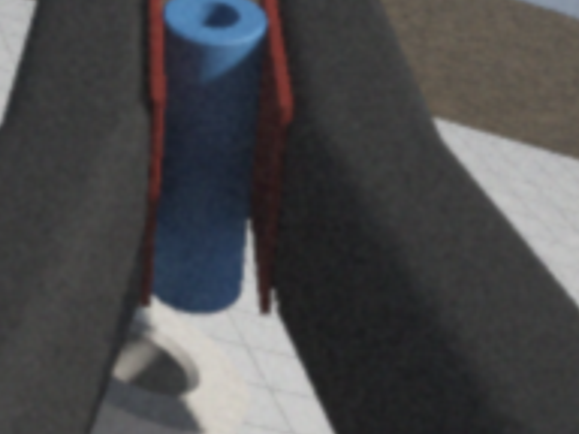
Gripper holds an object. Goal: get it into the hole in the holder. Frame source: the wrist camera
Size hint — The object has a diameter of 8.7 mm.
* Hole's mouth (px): (140, 353)
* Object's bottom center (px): (194, 281)
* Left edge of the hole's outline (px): (89, 327)
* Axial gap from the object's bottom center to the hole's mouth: 7 mm
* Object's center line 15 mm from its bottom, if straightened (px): (258, 136)
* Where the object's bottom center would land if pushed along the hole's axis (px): (165, 346)

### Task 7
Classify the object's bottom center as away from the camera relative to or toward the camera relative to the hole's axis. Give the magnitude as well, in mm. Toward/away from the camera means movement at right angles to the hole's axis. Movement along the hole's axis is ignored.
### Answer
3 mm away

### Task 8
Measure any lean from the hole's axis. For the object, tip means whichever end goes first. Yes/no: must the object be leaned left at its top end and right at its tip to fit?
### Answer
no

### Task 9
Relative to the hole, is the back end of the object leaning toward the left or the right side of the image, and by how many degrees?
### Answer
Toward the left side, 15 degrees

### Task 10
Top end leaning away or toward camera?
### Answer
toward

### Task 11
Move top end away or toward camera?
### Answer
away
